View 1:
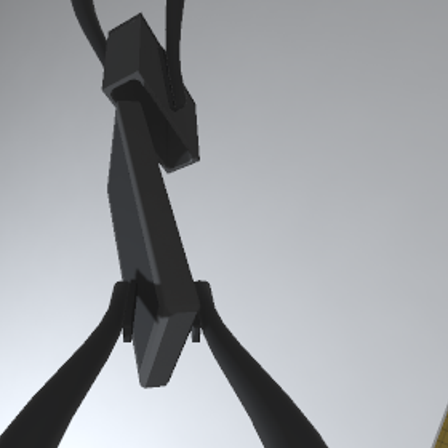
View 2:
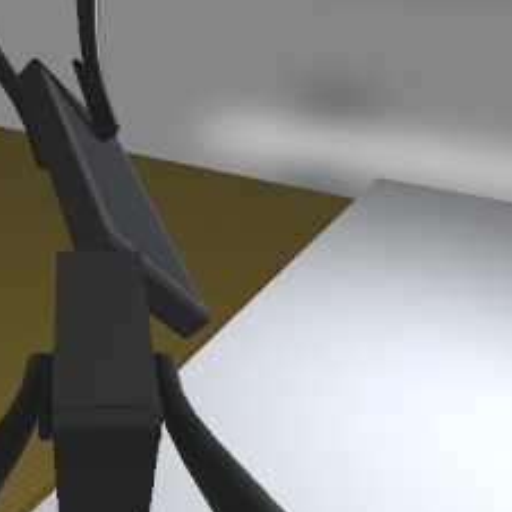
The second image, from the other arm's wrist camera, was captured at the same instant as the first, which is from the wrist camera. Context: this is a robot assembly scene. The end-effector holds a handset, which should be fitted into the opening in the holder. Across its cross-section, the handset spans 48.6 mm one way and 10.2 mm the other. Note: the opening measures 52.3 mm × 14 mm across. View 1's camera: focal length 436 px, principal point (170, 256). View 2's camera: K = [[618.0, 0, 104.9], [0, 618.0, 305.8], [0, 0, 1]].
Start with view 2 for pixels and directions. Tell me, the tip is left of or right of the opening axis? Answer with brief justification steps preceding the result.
Tip at (151, 294), opening at (97, 337)
Gap along the axis ≈ 10.0 mm
Pushed straight in, it lands at (155, 322)
Its miss has a component of 58.6 px right
Scale that way ≈ 4.05 px/mm
Offset = 58.6 / 4.05 = 14.5 mm
So: right
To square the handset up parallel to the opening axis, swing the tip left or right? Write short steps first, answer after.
Tip at (151, 294)
50 mm back along its center line: (104, 187)
If it were straight, that would be at (137, 184)
The difference has a component of 33.0 px left
At about 3.2 px/mm, that's 33.0 / 3.2 = 10.3 mm
Its back end leans asin(10.3 / 50) = 12° that way, so its tip points right
So: left
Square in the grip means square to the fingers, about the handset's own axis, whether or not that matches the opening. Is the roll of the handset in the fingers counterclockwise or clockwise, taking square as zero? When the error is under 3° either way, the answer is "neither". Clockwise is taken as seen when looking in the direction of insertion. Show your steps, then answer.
Across its tip, its midline runs from (140, 302) to (163, 285)
Square in the fingers, that would run from (139, 301) to (164, 287)
So it's rolled about 11° clockwise
So: clockwise
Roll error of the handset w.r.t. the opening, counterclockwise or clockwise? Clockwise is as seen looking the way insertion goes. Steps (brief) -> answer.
Across its tip, its midline runs from (140, 302) to (163, 285)
Matched to the opening, that would run from (138, 296) to (165, 292)
So it's rolled about 41° clockwise
So: clockwise
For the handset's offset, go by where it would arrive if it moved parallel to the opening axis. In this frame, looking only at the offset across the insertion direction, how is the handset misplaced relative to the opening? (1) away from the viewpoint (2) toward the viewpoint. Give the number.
2
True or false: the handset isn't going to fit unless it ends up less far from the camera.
False
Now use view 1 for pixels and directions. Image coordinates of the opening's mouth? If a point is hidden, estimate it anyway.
(154, 129)
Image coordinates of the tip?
(122, 148)
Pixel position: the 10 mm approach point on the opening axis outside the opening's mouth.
(154, 144)
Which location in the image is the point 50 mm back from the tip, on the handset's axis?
(140, 229)
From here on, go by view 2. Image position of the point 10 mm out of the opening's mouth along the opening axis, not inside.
(96, 308)
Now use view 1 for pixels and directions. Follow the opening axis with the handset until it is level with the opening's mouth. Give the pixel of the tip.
(123, 133)
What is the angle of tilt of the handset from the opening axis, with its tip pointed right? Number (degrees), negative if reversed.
-10
